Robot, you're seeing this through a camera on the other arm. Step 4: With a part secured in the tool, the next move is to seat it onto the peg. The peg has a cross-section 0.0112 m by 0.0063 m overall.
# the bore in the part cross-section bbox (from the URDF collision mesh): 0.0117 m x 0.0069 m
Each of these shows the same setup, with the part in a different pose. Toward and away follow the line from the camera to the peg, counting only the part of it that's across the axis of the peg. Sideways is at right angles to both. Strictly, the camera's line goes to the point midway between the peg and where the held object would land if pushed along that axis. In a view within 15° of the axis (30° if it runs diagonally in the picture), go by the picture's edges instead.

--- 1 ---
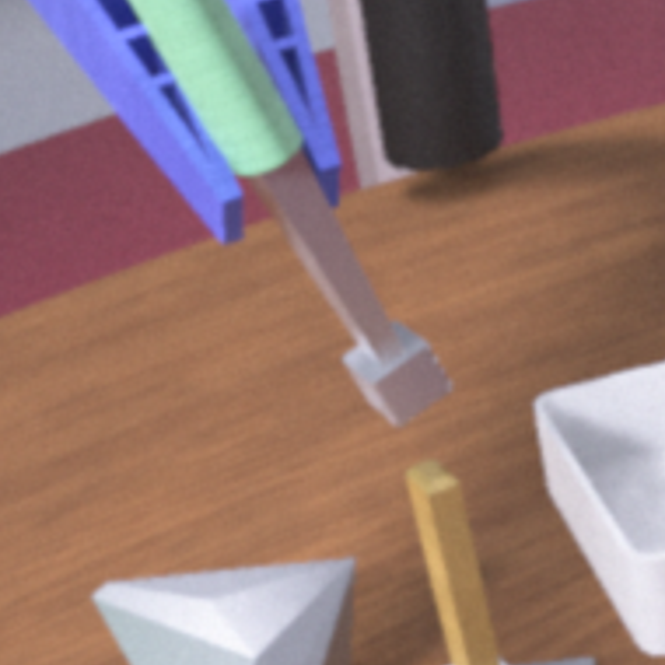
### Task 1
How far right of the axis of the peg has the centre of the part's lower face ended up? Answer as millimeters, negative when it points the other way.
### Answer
-1
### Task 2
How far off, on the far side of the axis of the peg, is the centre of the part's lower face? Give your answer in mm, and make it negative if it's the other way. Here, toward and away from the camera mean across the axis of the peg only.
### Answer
3
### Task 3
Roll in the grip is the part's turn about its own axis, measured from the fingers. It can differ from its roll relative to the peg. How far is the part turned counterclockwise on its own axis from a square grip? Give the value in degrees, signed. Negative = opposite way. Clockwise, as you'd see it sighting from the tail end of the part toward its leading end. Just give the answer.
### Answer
-1
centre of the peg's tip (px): (430, 470)

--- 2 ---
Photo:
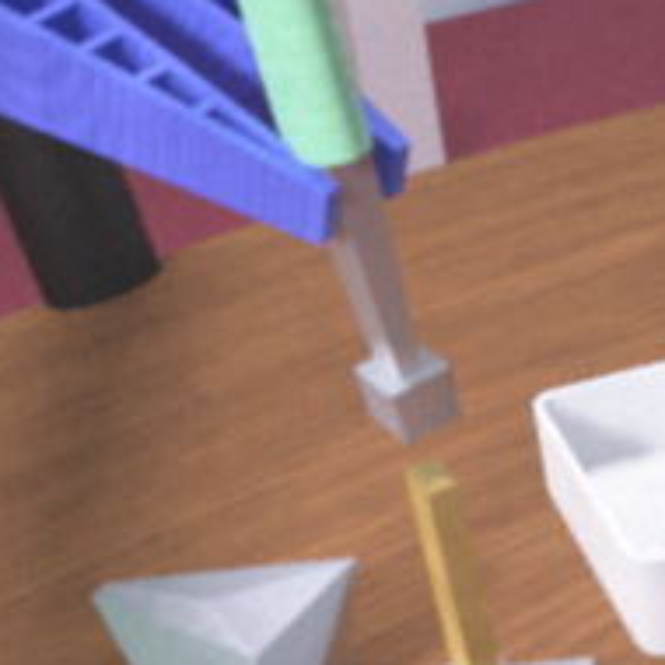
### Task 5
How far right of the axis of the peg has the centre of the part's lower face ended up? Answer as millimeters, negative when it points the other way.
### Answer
0
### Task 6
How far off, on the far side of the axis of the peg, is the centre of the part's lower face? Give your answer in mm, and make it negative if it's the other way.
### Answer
2
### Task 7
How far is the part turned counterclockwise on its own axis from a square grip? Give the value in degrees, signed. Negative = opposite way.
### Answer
-21
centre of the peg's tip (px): (430, 470)

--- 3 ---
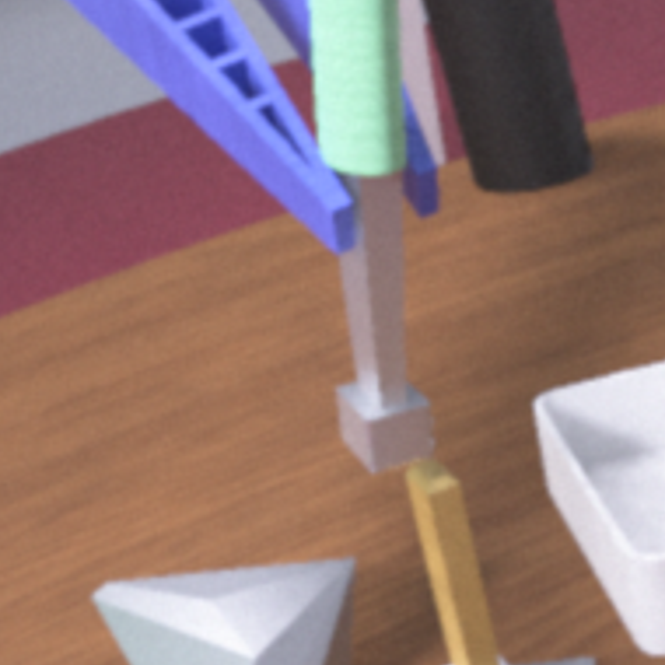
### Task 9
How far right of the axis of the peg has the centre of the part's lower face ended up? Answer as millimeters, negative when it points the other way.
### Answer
-7
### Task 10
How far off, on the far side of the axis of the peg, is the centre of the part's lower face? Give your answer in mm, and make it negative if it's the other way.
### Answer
-2
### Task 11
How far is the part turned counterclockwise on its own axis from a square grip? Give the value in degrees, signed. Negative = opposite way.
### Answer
0
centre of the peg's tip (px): (430, 470)

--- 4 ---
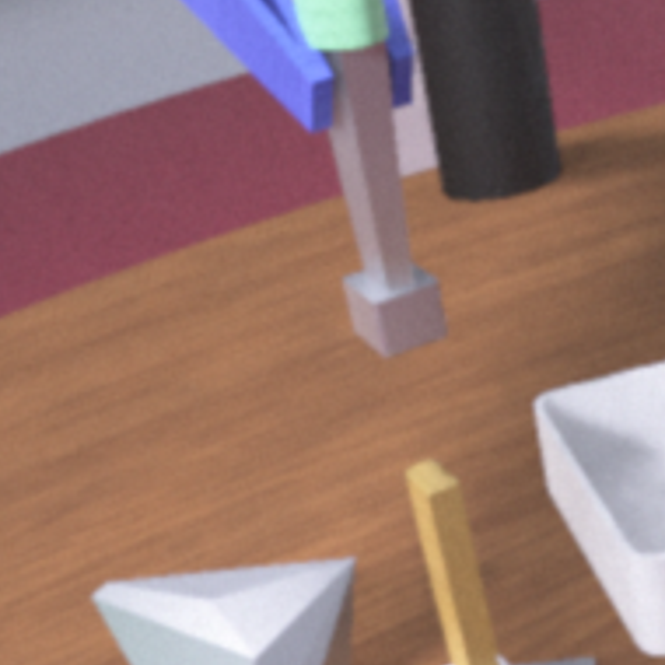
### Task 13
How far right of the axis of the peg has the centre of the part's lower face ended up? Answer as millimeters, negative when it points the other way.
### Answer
0
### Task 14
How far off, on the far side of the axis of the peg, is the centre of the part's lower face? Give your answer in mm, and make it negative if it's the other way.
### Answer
0
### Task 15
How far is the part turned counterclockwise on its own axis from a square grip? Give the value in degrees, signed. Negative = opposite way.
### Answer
0
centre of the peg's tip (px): (430, 470)

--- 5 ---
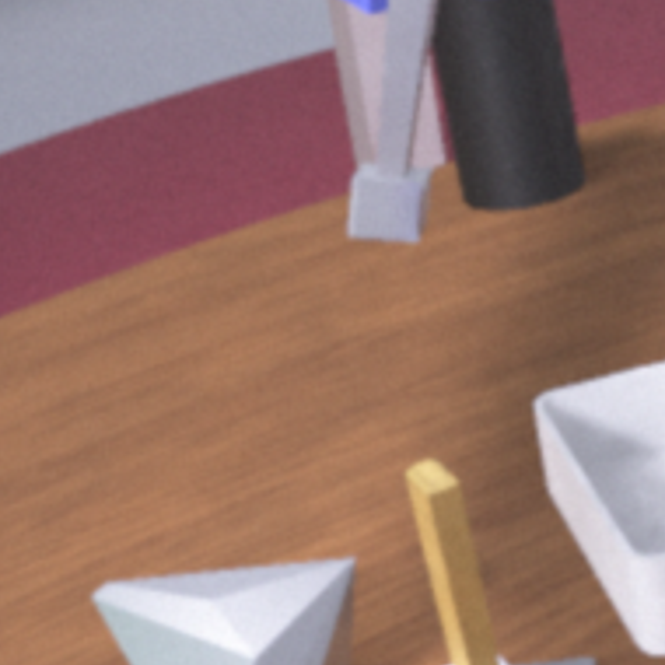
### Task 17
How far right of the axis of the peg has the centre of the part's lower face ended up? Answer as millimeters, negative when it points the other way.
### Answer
1
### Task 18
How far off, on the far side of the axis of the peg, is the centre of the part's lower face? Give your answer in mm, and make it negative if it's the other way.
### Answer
4
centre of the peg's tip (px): (430, 470)

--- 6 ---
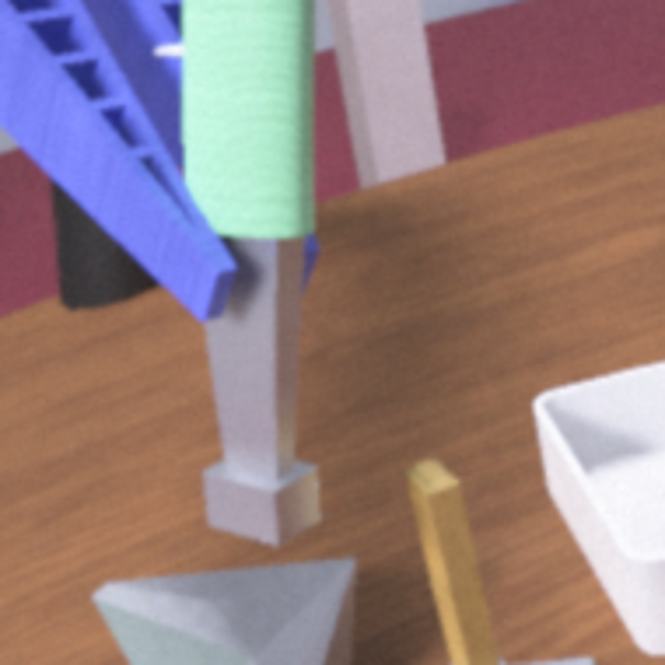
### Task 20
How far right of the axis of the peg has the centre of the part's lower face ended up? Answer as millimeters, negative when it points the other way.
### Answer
-31
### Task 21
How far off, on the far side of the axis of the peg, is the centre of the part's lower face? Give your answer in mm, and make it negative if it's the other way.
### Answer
-7
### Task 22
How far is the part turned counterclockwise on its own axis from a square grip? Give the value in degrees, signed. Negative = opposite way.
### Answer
18
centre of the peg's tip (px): (430, 470)

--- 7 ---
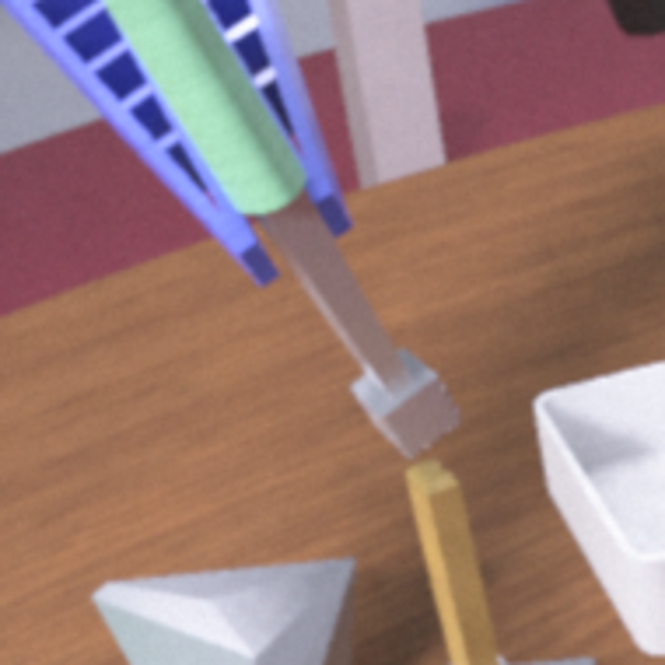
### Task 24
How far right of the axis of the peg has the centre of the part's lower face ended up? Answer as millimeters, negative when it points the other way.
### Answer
0
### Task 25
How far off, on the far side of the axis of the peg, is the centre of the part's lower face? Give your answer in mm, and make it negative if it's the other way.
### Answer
0
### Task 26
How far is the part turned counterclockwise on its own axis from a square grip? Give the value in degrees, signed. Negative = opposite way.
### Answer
8
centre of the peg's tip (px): (430, 470)
